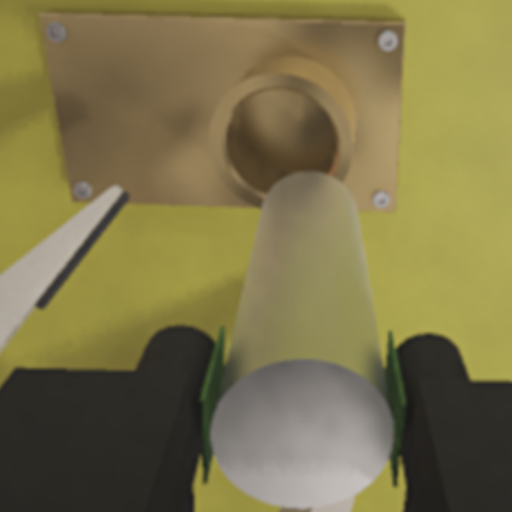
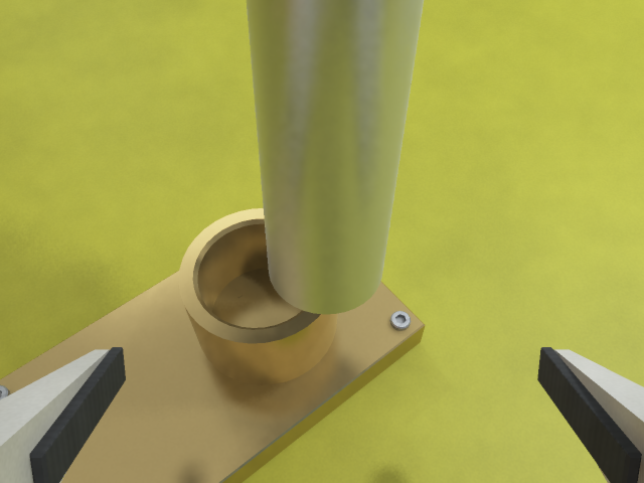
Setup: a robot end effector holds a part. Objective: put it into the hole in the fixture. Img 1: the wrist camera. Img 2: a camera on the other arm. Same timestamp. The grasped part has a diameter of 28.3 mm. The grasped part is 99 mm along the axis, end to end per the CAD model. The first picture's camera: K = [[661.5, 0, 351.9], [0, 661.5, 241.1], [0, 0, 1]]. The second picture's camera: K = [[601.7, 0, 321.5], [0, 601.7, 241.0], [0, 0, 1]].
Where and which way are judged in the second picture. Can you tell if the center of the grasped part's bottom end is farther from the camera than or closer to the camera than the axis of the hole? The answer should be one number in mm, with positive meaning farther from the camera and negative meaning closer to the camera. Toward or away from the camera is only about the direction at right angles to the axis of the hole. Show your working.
The second picture: tip at (325, 266), hole at (258, 270)
The first picture: tip at (309, 217), hole at (280, 146)
Let g be the gap along the axis, d the offset away from the second picture's camera, and s the offset to the right in the second picture
s ≈ 17.4 mm
In the second picture it looks -2.0 mm out along the axis: 0.54 g + 0.84 d - 0.08 s = -2.0
In the first picture it looks 15.6 mm out along the axis: 0.33 g - 0.94 d + 0.13 s = 15.6
Solving: g = 13.5 mm, d = -9.4 mm
Final answer: -9.4

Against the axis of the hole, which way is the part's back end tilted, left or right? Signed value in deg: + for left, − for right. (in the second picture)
-2

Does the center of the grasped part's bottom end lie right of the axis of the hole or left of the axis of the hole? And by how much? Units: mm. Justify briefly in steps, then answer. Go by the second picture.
Tip at (325, 266), hole at (258, 270)
Gap along the axis ≈ 13.4 mm
Pushed straight in, it lands at (325, 294)
Its miss has a component of 64.6 px right
Scale that way ≈ 3.71 px/mm
Offset = 64.6 / 3.71 = 17.4 mm
Final answer: 17.4 mm right

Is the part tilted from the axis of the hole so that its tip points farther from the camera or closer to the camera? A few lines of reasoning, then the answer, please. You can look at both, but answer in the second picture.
If it were straight, the part would be seen about 33° from end-on
It's seen about 38° from end-on
Its back end leans 38 - 33 = 5° farther from the camera, so its tip points closer to the camera
Final answer: closer
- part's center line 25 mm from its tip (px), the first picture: (308, 251)
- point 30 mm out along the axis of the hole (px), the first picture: (265, 181)
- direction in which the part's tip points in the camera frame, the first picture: [-0.05, -0.38, 0.93]
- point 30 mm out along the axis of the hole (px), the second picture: (246, 201)
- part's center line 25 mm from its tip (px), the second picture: (328, 194)
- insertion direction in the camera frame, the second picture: [0.01, 0.58, 0.82]
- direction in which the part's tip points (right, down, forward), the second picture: [-0.02, 0.65, 0.76]
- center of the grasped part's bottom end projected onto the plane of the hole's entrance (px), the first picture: (313, 200)

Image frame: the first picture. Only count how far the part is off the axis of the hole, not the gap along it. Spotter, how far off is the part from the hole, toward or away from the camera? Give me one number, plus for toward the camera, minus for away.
-13.5 mm

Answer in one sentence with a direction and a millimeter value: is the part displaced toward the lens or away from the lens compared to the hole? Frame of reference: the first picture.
It is displaced 13.5 mm away from the lens.
